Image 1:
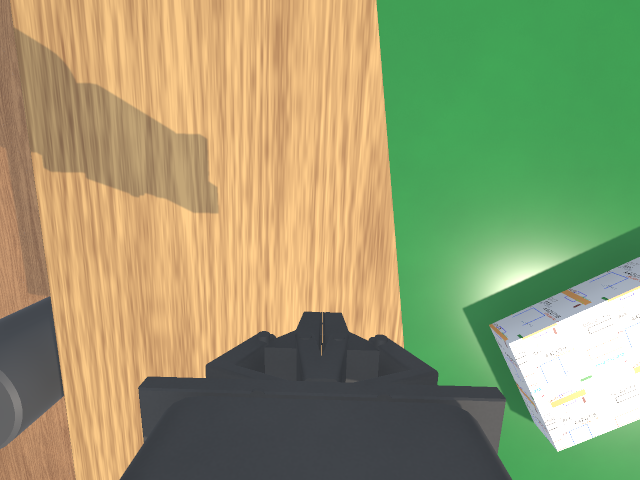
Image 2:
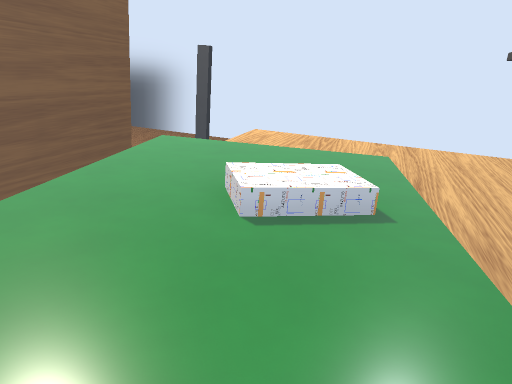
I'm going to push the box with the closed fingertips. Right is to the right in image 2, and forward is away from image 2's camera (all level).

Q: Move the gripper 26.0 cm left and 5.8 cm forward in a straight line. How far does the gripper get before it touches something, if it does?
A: All the way
